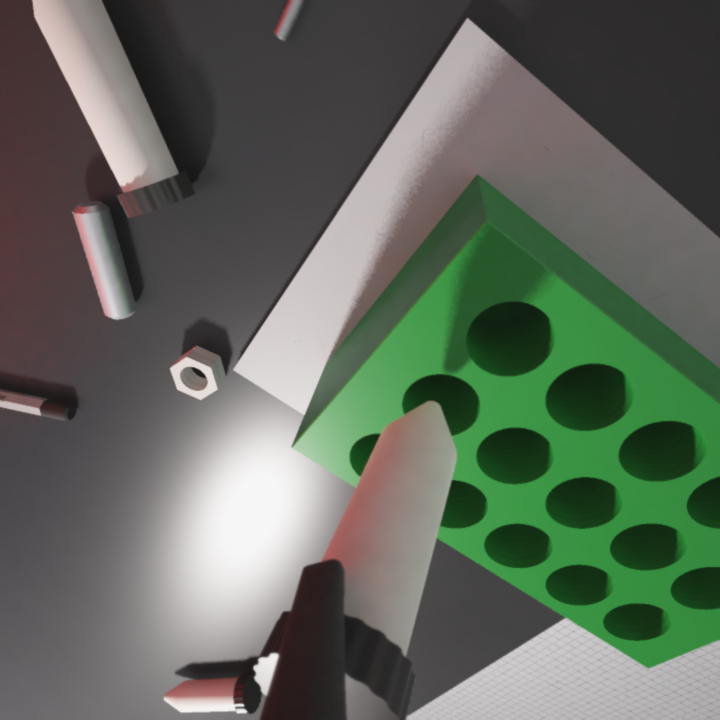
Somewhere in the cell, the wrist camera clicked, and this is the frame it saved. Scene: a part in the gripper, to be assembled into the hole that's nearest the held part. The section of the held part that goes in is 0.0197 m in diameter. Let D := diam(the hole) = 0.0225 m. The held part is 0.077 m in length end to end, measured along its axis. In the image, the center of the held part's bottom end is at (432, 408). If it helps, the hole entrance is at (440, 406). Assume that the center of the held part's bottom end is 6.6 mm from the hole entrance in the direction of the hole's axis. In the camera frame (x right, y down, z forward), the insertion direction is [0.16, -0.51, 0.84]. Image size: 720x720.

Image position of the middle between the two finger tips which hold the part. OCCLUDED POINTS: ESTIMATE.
(353, 617)
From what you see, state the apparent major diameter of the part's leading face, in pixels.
18 px
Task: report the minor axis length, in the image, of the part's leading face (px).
14 px
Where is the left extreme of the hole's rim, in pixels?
(402, 404)
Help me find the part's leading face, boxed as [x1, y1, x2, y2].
[423, 400, 441, 415]
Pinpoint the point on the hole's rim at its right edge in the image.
(480, 409)
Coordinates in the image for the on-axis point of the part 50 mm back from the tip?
(378, 556)
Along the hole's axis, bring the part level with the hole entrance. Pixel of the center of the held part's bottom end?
(433, 394)
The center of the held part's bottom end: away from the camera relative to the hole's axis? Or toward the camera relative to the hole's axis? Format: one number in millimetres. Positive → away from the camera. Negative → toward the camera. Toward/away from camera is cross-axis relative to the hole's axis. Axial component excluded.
-4.1
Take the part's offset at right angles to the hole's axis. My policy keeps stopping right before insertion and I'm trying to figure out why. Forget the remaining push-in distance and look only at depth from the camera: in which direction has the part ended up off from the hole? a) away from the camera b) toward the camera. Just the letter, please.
b
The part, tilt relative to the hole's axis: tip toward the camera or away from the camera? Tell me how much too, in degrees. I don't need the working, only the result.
Toward, 1°
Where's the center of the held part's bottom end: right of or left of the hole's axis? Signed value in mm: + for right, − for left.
-2.3
